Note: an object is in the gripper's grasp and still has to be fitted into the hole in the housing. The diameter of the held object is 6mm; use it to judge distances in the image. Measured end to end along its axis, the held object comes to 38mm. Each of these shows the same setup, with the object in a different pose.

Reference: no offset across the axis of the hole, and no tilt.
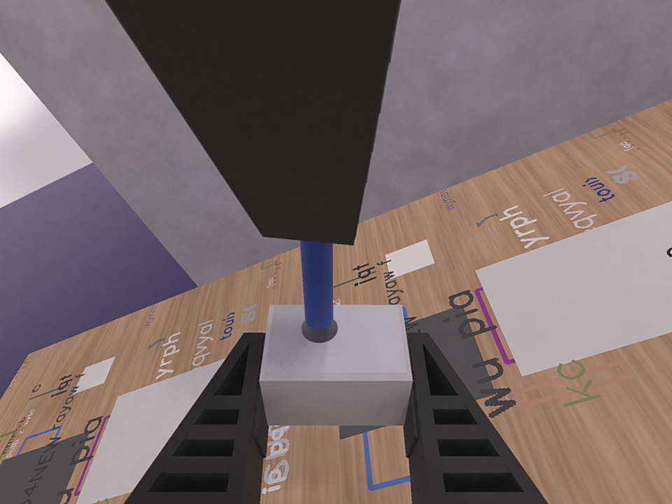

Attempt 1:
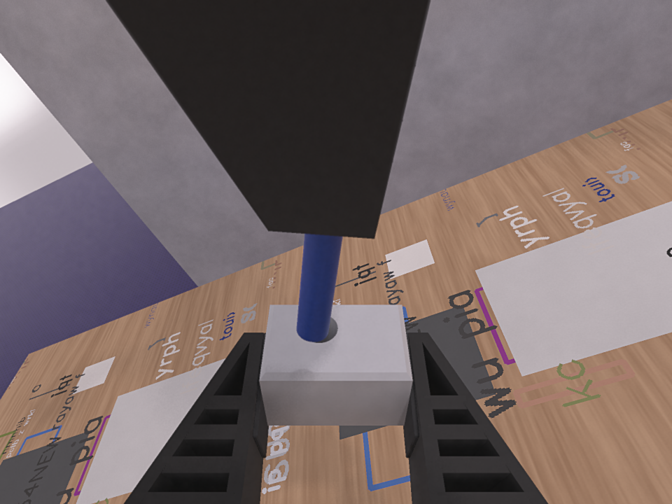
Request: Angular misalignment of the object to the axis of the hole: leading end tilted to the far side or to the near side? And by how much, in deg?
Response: Near side, 2.9°
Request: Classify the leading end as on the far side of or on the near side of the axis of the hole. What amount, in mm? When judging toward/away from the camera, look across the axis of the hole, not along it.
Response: Near side, 9 mm
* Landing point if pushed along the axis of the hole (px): (314,364)
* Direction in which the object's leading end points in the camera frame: [-0.11, 0.78, 0.62]
